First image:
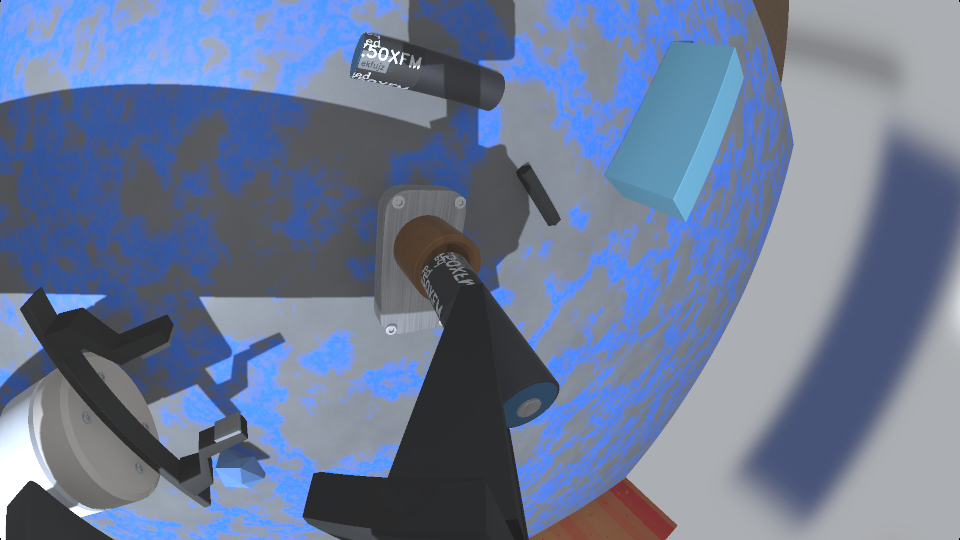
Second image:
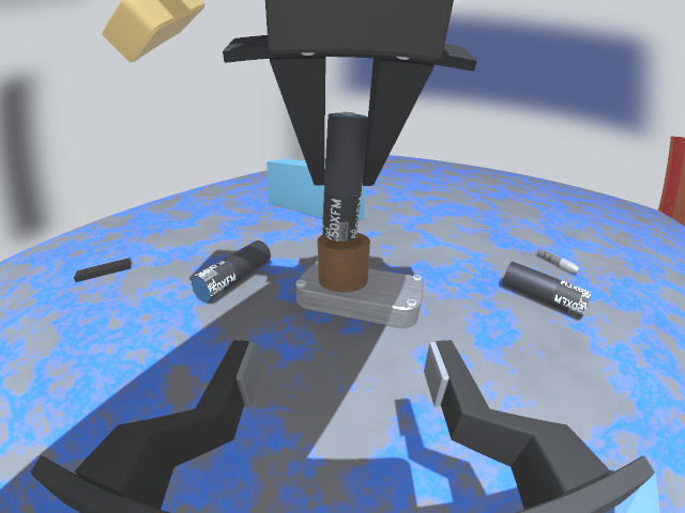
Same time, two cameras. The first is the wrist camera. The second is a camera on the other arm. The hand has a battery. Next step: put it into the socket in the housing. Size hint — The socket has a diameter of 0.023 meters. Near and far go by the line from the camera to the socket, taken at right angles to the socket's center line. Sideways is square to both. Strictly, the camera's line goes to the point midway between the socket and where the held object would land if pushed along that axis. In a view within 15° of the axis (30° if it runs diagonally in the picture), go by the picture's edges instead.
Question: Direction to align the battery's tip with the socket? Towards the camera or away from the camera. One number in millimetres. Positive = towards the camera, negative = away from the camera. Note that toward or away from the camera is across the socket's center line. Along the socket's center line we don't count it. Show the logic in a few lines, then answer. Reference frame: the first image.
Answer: The first image: leading end at (445, 274), socket at (449, 269)
The second image: leading end at (339, 233), socket at (343, 239)
Let g be the gap along the axis, d the offset away from the first image's camera, and s the offset downward in the first image
s ≈ 2.6 mm
In the first image it looks 0.0 mm out along the axis: 0.61 g + 0.79 d - 0.01 s = 0.0
In the second image it looks 3.8 mm out along the axis: 0.93 g + 0.18 d - 0.32 s = 3.8
Solving: g = 5.8 mm, d = -4.5 mm
=> -4.5
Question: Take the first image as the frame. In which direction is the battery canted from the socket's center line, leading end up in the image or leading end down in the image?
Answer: up
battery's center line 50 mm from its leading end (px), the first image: (496, 357)
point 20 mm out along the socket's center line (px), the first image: (471, 291)
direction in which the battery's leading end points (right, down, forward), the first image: [-0.40, -0.51, 0.77]
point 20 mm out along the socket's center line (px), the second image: (344, 208)
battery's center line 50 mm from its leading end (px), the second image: (345, 151)
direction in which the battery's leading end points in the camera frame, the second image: [-0.07, 0.84, 0.54]
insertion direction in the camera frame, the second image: [-0.02, 0.91, 0.42]
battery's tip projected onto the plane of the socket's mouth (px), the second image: (339, 242)
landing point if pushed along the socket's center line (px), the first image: (439, 268)
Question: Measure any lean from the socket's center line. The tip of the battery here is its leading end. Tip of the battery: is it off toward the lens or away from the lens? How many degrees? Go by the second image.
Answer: Away from the lens, 8°
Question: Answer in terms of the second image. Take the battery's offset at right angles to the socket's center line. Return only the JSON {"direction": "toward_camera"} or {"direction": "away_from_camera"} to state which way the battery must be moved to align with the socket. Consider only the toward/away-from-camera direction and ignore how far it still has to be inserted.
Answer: {"direction": "away_from_camera"}
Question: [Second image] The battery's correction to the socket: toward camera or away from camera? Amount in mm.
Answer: Away from camera, 4.4 mm.
